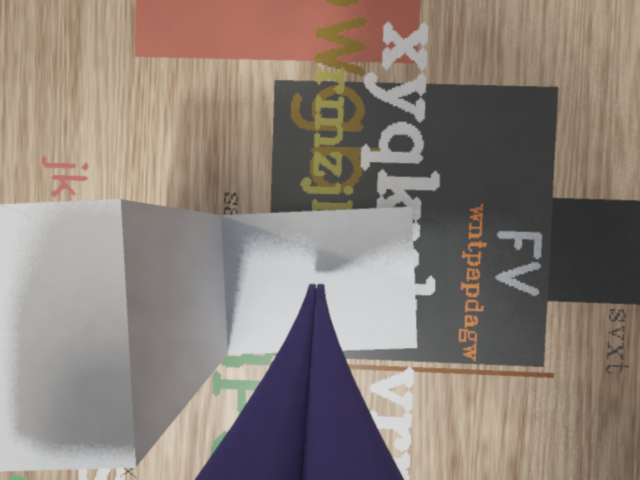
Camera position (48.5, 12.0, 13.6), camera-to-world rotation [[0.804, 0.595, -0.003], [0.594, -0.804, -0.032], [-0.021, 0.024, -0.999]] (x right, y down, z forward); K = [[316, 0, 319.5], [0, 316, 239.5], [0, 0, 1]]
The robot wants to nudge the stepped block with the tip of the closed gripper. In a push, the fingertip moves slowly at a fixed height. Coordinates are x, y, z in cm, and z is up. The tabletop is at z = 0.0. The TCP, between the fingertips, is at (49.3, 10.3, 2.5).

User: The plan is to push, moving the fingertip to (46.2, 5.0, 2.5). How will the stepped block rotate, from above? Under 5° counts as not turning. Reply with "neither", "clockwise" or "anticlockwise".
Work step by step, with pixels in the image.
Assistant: The push goes from (316, 288) to (157, 352).
In the image, it goes mostly left.
The center of mass is at (217, 291).
The push's line passes below the center of mass.
Pushing left, below the center of mass, turns it clockwise.
Answer: clockwise
